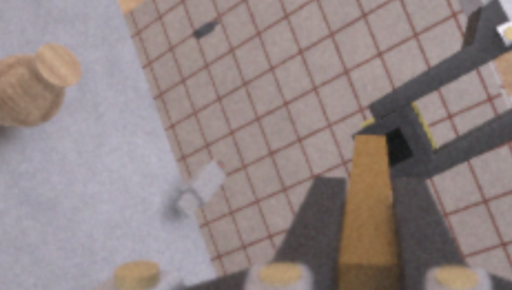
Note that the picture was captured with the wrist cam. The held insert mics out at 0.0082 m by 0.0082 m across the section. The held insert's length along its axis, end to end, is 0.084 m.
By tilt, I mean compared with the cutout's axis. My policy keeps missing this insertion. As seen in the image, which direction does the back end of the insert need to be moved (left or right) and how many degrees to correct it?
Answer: Left, 5.5 degrees
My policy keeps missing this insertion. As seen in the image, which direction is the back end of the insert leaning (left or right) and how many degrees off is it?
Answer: Right, 5.5 degrees
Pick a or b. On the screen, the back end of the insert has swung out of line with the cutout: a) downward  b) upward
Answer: a
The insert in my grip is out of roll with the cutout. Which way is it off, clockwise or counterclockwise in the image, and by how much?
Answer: Clockwise, by 29.0°.
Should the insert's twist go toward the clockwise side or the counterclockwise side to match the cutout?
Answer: counterclockwise
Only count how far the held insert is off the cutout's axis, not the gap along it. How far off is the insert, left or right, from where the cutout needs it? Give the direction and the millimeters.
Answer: 5.6 mm left
